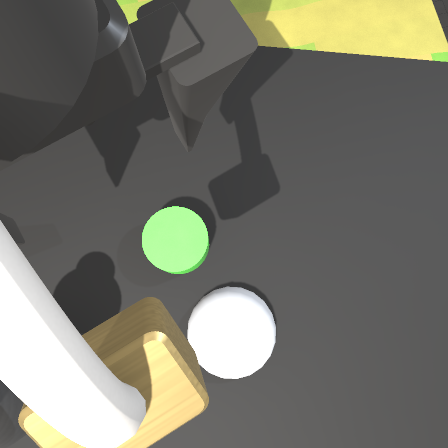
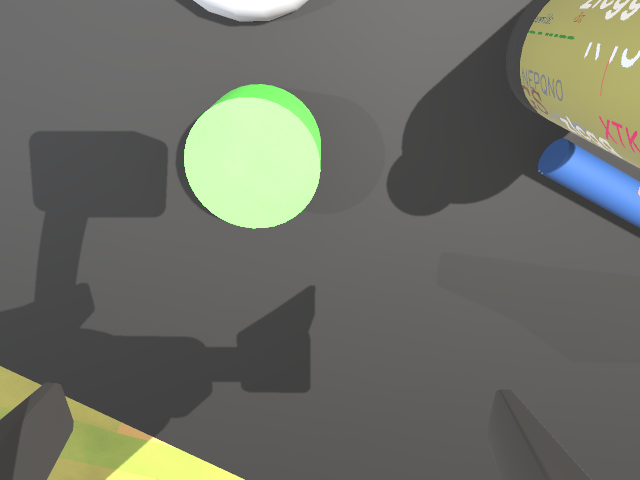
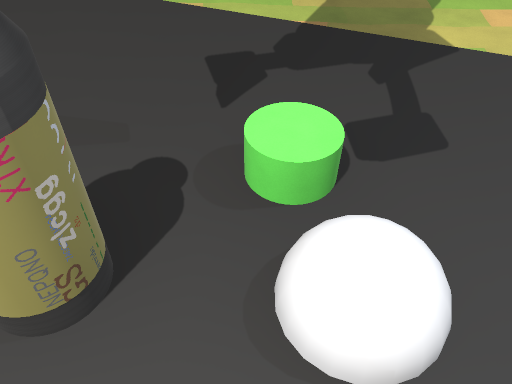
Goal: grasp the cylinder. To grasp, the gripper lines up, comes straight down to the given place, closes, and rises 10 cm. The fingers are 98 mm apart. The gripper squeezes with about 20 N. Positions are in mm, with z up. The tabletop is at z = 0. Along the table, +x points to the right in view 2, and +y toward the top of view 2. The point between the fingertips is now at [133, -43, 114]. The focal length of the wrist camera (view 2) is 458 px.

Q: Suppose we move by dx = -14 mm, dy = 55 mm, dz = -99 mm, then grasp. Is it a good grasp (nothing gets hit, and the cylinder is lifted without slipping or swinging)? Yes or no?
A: No

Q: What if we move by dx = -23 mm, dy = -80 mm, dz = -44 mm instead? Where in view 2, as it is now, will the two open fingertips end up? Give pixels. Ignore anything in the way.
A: [117, 463] and [363, 467]

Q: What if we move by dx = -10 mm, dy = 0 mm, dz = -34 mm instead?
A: [90, 314] and [419, 318]
